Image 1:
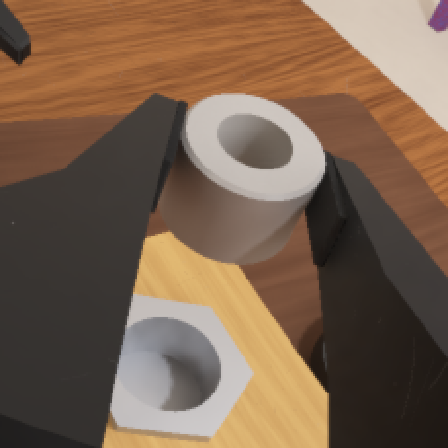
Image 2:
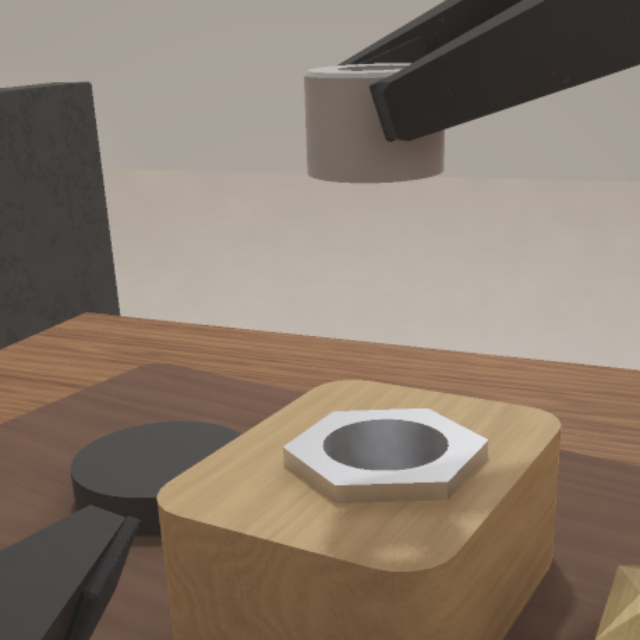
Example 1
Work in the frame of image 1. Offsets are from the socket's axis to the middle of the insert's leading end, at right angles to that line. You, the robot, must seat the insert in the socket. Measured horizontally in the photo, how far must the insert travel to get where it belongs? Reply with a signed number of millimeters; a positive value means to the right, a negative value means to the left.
+3.7 mm
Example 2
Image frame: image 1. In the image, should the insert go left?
No
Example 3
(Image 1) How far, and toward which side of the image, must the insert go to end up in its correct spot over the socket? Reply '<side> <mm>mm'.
right 3.7mm
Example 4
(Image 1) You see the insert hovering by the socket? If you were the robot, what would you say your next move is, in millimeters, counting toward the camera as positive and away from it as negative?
+2.2 mm
